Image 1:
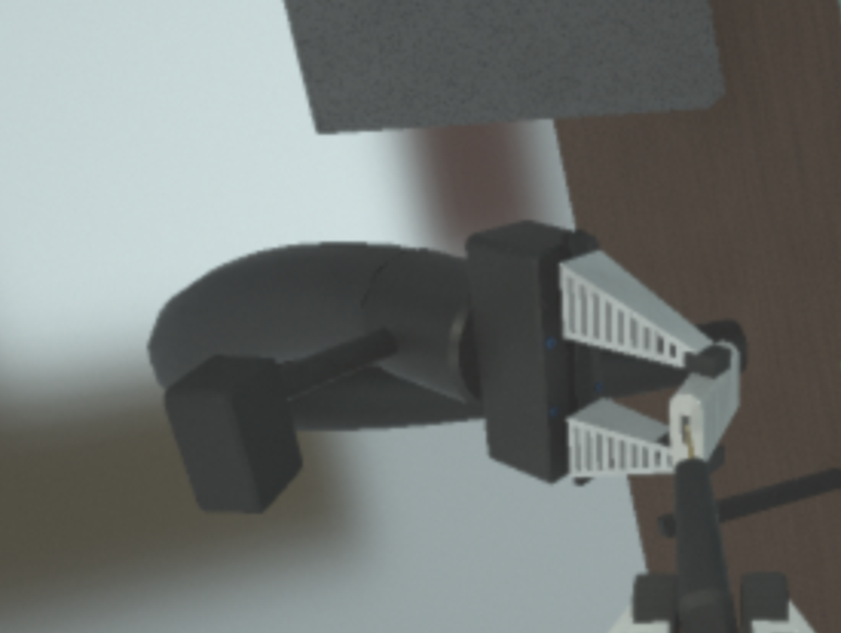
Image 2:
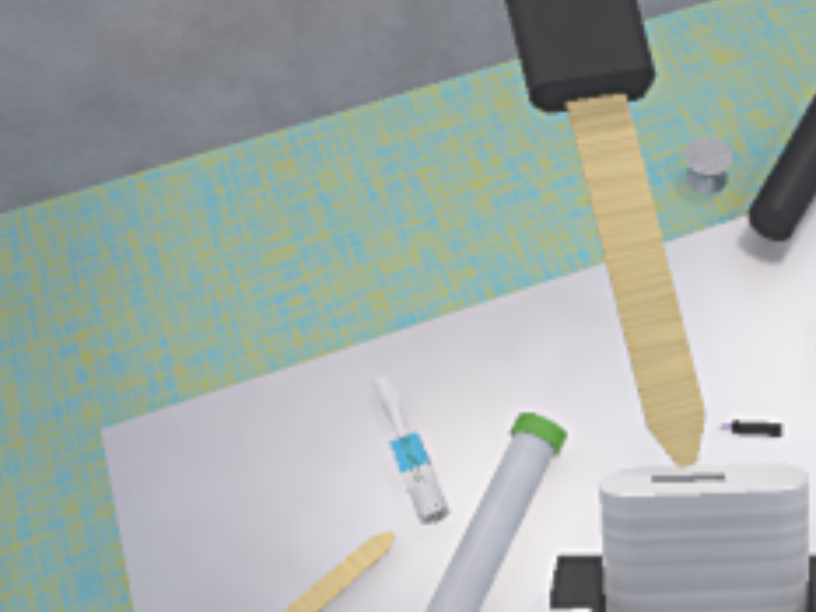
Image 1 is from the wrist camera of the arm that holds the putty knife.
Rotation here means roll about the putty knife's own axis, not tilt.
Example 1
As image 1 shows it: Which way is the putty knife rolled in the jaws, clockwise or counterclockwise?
counterclockwise
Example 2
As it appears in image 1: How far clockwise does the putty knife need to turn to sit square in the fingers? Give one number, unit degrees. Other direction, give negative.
+11
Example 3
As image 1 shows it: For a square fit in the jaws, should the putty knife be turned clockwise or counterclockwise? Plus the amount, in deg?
clockwise, 11°
